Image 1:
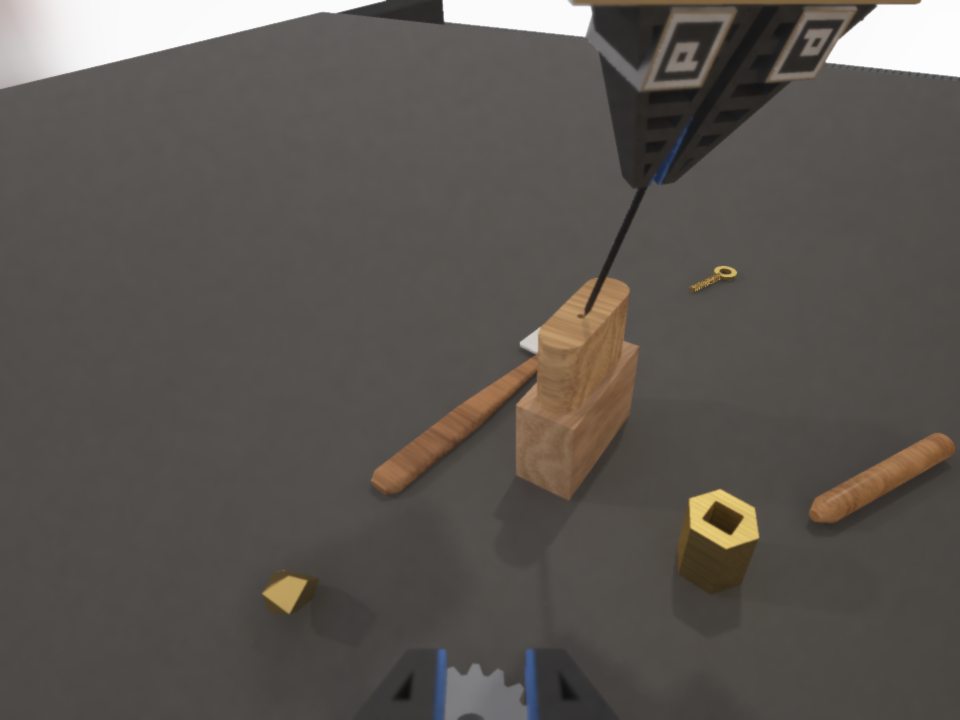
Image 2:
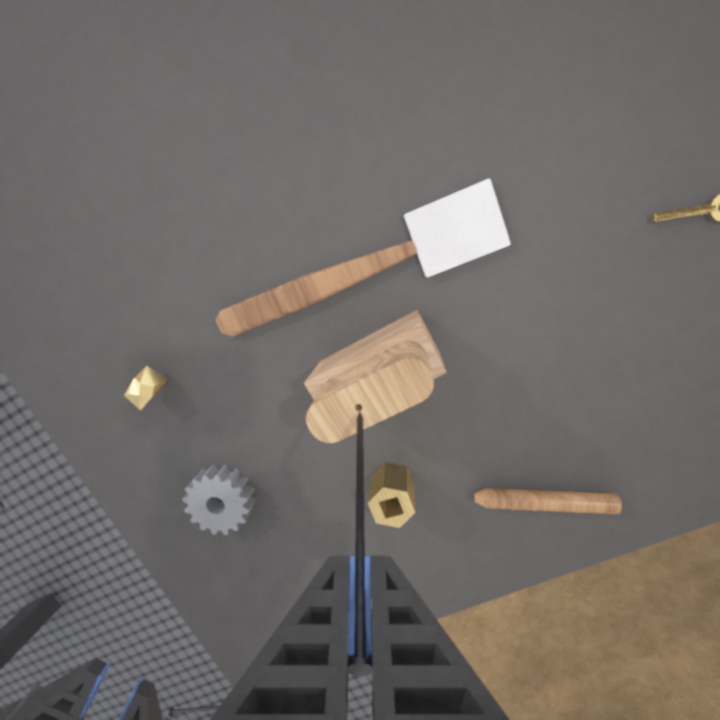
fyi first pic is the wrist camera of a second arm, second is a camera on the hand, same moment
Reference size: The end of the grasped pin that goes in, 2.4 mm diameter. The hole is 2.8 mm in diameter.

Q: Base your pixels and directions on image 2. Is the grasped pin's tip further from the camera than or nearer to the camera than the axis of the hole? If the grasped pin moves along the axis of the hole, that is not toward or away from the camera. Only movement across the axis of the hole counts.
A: further
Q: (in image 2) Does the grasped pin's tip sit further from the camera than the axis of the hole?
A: yes
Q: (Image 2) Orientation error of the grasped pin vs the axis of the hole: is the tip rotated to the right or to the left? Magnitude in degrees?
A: 9° left
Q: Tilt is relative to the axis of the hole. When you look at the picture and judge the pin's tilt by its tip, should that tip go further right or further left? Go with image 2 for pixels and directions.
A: The tip should go further right.
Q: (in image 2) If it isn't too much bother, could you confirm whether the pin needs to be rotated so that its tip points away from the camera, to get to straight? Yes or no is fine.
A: Yes
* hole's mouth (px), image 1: x=581, y=316
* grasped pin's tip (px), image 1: x=584, y=316
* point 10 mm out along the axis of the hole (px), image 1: x=583, y=291
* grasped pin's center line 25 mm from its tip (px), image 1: x=608, y=262
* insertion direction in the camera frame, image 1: [0.03, 0.79, 0.62]
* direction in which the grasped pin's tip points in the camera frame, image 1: [-0.18, 0.62, 0.76]
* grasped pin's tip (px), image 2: x=359, y=411
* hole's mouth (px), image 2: x=358, y=407
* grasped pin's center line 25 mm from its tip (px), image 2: x=359, y=463
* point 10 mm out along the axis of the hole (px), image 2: x=355, y=418
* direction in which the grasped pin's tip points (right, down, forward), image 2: [0.00, -0.52, 0.85]
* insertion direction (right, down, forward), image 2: [0.10, -0.25, 0.96]
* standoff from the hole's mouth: 0.7 mm
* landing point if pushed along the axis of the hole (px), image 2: x=360, y=411
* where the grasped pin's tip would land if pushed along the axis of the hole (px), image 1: x=584, y=317
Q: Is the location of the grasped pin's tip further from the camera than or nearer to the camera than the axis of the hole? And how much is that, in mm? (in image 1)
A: 0.8 mm nearer
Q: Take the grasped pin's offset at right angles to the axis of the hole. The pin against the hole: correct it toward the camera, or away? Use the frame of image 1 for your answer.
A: away
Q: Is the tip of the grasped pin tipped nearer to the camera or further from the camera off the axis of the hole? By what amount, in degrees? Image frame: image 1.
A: 11° further
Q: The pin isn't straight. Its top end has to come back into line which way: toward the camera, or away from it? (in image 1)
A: away
